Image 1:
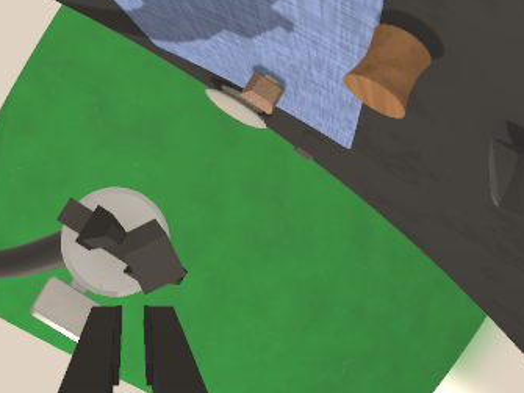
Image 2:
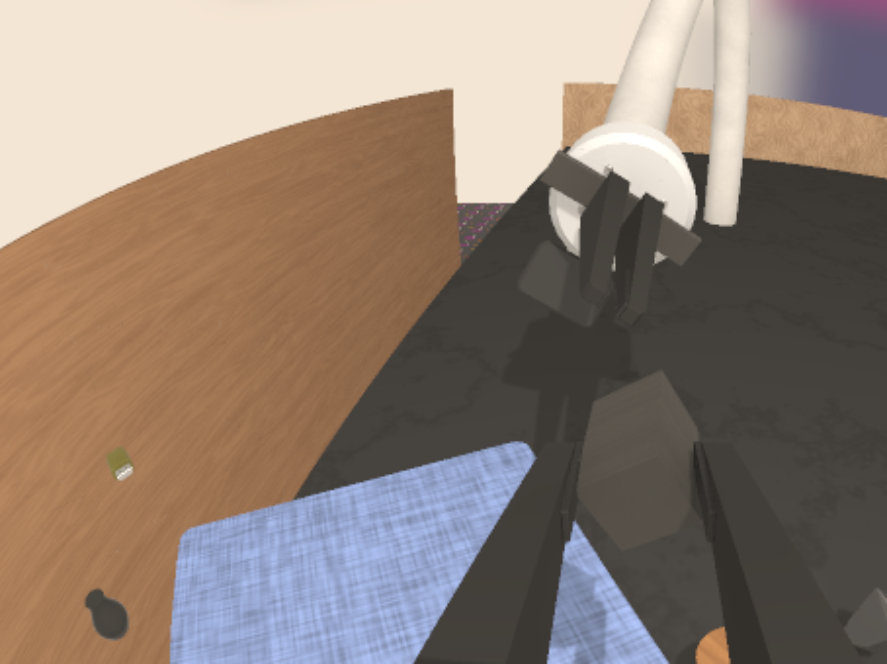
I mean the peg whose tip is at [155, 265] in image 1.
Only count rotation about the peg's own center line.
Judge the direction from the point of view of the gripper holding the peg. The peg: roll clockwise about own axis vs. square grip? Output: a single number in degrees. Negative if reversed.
-30

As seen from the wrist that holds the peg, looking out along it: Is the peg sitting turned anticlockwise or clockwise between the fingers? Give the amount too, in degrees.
30 degrees anticlockwise

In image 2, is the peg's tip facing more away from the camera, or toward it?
away

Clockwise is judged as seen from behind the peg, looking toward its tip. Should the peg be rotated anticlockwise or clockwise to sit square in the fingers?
clockwise

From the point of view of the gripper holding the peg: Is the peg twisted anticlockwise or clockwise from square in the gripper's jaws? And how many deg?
30 degrees anticlockwise

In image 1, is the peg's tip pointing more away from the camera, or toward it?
toward
